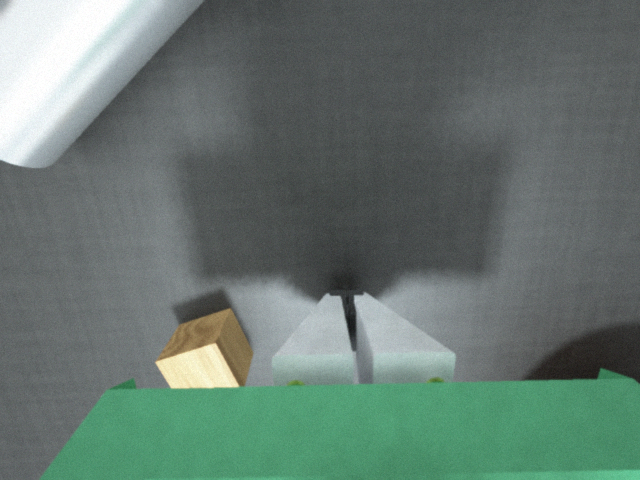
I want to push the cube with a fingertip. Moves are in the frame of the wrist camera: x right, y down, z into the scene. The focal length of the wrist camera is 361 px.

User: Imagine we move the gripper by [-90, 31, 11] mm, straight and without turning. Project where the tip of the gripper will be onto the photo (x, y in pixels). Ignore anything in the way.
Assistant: [150, 370]

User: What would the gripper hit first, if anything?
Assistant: The cube

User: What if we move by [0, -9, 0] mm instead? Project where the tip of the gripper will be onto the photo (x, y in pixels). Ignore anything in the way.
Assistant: [346, 286]

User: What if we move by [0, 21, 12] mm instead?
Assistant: [344, 346]

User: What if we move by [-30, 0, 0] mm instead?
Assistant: [277, 307]
